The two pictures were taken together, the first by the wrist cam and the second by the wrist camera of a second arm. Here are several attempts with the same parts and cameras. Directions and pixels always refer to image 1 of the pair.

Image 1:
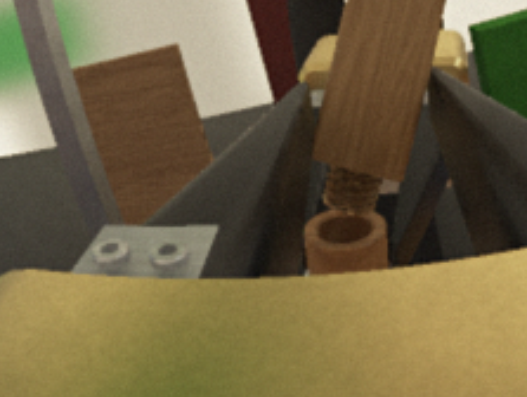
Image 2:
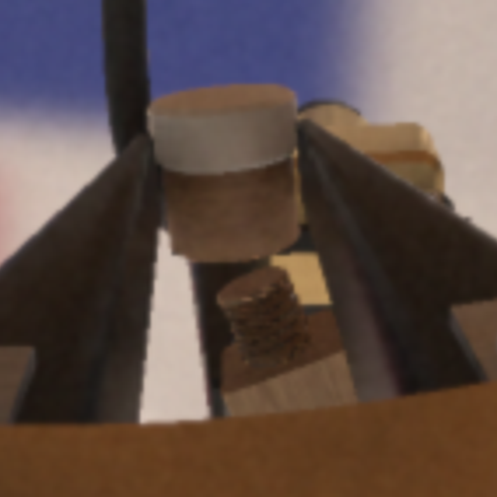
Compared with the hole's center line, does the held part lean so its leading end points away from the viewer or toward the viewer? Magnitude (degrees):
Toward, 1°
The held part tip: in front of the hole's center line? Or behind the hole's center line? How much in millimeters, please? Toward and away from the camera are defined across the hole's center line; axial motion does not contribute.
In front, 5 mm
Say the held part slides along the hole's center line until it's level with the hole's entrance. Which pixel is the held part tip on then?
(351, 235)

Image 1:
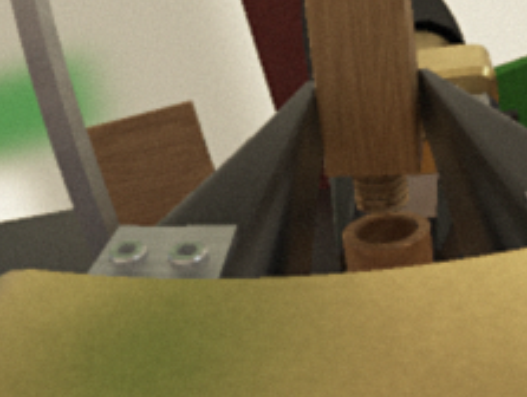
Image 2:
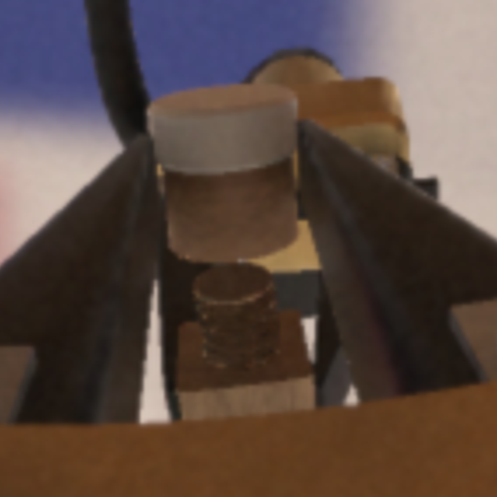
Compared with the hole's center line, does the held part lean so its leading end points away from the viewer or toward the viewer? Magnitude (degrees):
Away, 7°
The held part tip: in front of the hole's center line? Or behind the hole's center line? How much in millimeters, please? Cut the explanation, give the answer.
Behind, 5 mm
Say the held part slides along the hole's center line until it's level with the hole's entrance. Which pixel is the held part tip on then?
(384, 221)

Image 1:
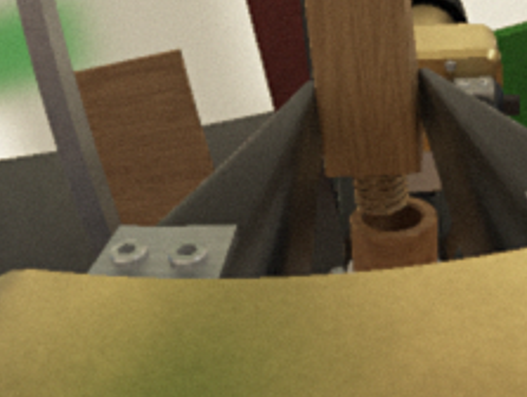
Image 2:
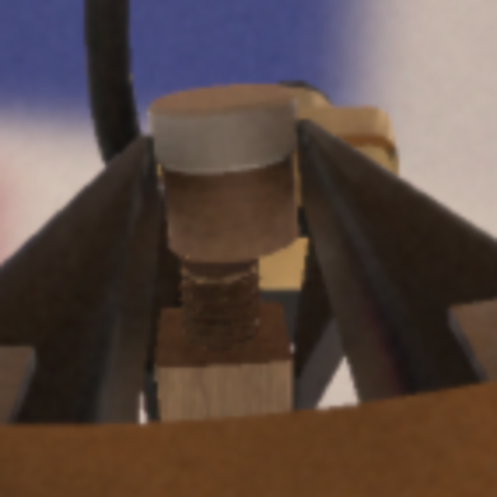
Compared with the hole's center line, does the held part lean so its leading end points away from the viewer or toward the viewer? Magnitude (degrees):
Away, 3°
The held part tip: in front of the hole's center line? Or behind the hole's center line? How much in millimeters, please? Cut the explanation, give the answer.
Behind, 2 mm
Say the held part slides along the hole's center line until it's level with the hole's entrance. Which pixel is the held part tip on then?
(382, 212)

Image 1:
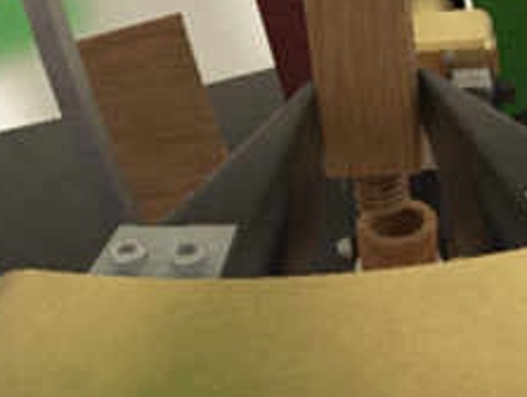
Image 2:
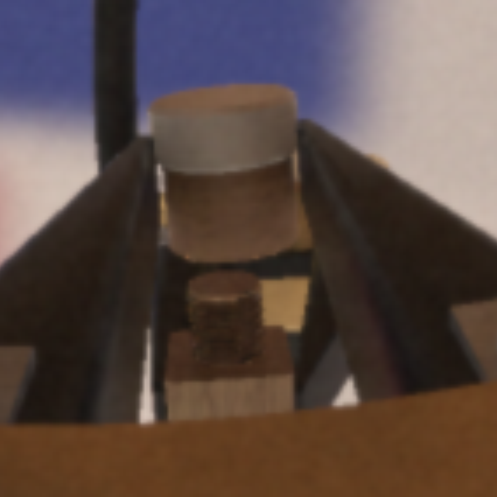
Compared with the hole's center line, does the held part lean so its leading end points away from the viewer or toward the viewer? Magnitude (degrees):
Toward, 2°
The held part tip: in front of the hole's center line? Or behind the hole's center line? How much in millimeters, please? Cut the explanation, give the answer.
In front, 7 mm
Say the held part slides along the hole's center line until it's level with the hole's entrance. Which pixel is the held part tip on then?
(384, 233)
